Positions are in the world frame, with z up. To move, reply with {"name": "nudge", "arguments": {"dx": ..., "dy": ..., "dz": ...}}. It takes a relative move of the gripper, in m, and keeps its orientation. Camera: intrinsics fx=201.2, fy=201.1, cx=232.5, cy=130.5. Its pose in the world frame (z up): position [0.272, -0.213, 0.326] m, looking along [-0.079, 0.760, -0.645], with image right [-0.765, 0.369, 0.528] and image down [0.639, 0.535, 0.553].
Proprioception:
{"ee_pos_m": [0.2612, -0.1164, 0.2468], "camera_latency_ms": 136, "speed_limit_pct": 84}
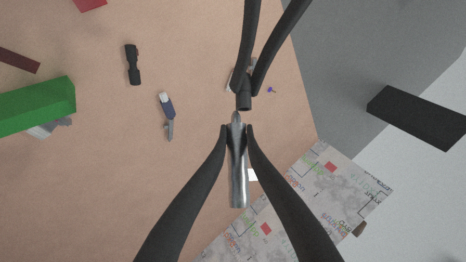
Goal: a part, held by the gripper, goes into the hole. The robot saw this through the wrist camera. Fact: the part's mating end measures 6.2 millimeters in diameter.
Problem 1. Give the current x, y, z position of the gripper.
[0.2612, -0.1164, 0.2468]

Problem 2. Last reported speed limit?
84%
